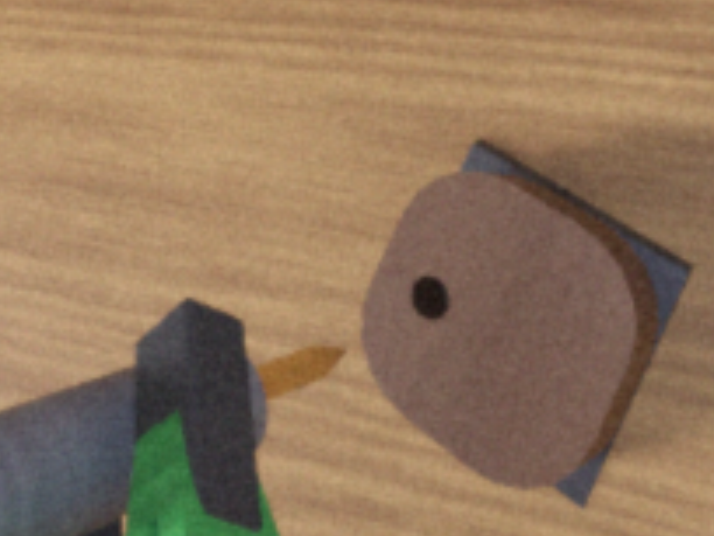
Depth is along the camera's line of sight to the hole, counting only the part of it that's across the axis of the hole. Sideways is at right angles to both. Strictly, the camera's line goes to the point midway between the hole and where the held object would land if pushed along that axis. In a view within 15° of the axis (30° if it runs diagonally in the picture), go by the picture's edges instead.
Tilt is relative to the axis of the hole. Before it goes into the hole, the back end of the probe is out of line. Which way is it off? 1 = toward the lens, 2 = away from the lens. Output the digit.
2
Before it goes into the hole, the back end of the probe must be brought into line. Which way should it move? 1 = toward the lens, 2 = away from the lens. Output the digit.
1
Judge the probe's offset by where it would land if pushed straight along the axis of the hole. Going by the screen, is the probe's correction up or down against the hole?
The correction is up on the screen.
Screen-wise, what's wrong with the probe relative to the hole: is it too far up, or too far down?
It's too far down on the screen.
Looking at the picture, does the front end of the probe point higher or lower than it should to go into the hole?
higher
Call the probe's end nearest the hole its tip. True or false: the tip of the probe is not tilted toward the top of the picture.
False
